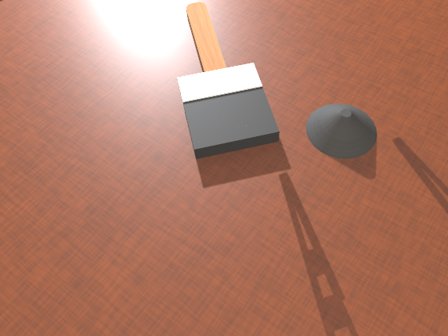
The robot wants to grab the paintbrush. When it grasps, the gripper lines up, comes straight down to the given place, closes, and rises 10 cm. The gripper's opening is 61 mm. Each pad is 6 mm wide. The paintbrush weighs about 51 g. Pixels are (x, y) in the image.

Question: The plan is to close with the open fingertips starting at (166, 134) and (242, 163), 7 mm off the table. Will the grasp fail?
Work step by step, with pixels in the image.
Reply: Way in: clear.
The fingers overlap it by 5 mm from their tips.
They meet a corner or a slope.
That's too steep for friction to hold.
Answer: Yes
